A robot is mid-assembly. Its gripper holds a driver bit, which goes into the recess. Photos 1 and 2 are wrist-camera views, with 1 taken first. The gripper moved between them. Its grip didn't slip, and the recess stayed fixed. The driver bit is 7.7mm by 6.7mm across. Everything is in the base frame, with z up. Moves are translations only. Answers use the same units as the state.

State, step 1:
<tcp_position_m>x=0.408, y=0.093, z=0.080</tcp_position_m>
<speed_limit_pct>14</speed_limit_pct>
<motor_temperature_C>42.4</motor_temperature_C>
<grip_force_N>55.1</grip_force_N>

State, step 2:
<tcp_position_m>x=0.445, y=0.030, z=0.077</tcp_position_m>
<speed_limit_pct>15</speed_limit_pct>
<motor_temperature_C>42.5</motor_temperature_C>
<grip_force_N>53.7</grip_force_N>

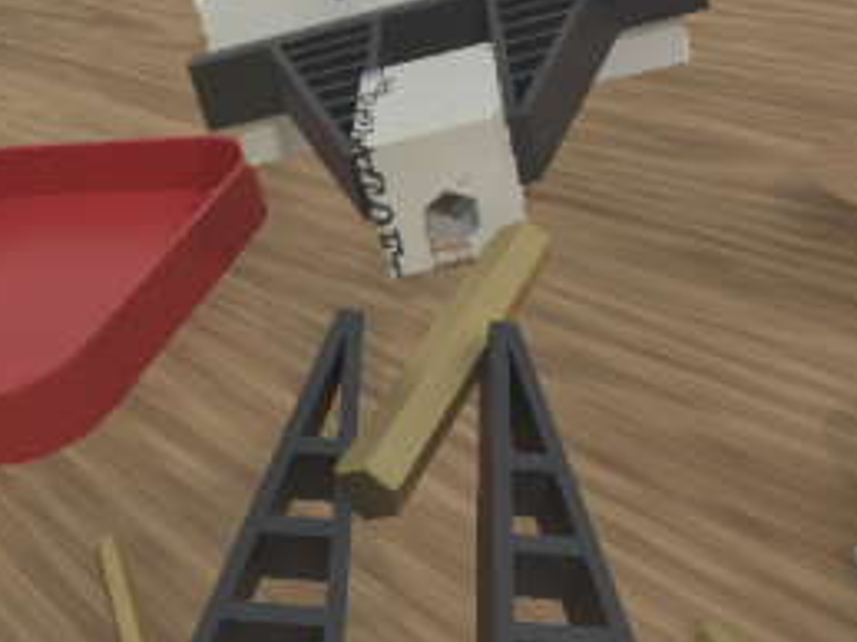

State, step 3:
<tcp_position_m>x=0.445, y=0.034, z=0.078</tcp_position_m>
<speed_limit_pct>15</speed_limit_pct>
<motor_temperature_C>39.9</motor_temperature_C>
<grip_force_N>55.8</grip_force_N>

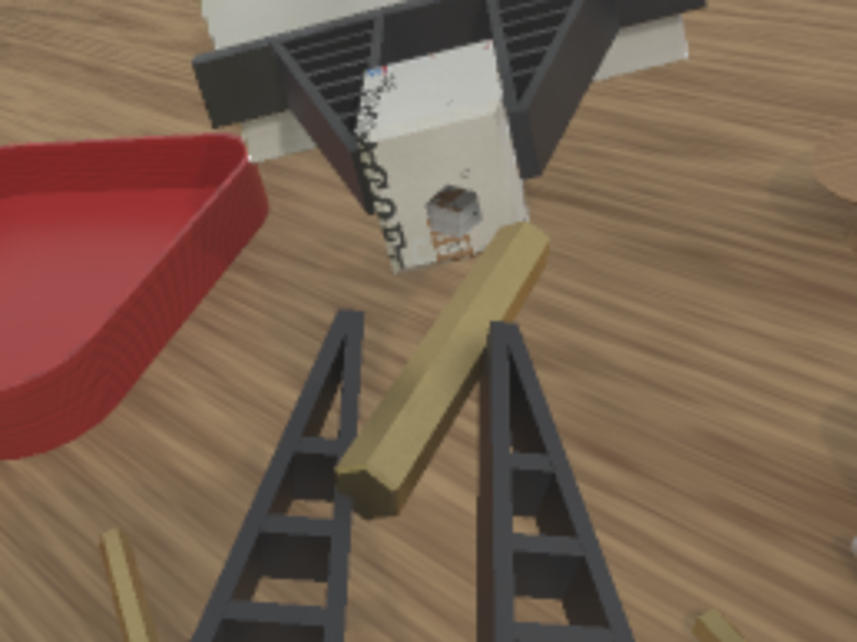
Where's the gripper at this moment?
x=0.445, y=0.034, z=0.078
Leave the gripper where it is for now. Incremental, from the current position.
x=0.000, y=0.000, z=0.000
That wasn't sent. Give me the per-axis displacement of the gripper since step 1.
x=0.037, y=-0.059, z=-0.002
